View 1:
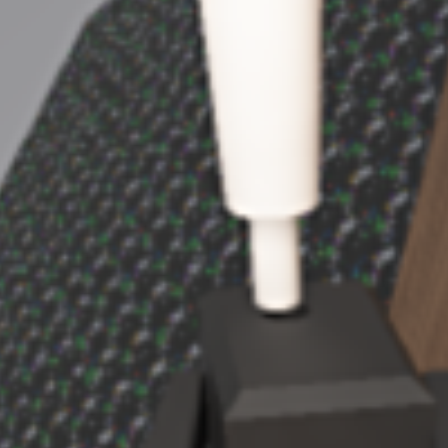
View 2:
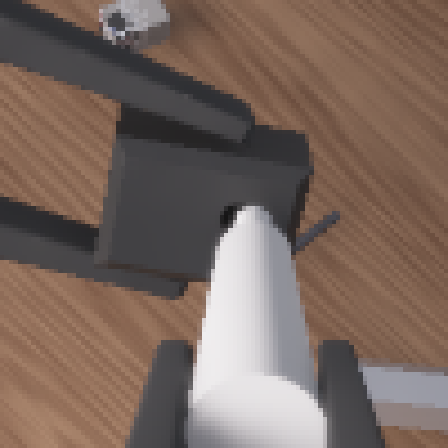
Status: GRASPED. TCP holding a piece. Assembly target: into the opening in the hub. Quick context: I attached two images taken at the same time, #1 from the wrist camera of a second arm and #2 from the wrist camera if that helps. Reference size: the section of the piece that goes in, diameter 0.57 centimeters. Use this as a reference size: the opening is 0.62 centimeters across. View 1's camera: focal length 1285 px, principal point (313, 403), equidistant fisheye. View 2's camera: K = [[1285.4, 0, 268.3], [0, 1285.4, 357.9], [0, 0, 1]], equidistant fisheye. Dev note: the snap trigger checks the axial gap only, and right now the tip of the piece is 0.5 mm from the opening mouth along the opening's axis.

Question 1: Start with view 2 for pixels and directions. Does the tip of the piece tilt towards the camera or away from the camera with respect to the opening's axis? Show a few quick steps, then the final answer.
If it were straight, the piece would be seen about 25° from end-on
It's seen about 22° from end-on
Its back end leans 25 - 22 = 3° towards the camera, so its tip points away from the camera
So: away
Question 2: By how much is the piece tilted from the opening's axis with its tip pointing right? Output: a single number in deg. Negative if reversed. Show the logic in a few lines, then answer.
Tip at (253, 222)
50 mm back along its center line: (254, 371)
If it were straight, that would be at (268, 390)
The difference has a component of 11.8 px left
At about 7.97 px/mm, that's 11.8 / 7.97 = 1.5 mm
Its back end leans asin(1.5 / 50) = 2° that way, so its tip points right
So: 2
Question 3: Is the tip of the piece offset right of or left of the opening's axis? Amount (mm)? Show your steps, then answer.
Tip at (253, 222), opening at (238, 220)
Gap along the axis ≈ 0.5 mm
Pushed straight in, it lands at (253, 220)
Its miss has a component of 15.1 px right
Scale that way ≈ 6.24 px/mm
Offset = 15.1 / 6.24 = 2.4 mm
So: 2.4 mm right
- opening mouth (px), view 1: (285, 310)
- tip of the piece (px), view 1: (278, 299)
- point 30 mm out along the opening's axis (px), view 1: (282, 71)
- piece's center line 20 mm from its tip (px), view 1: (269, 147)
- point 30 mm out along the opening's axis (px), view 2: (244, 311)
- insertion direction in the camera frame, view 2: [-0.05, -0.52, 0.85]
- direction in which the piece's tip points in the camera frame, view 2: [-0.01, -0.47, 0.88]
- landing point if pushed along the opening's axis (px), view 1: (278, 302)
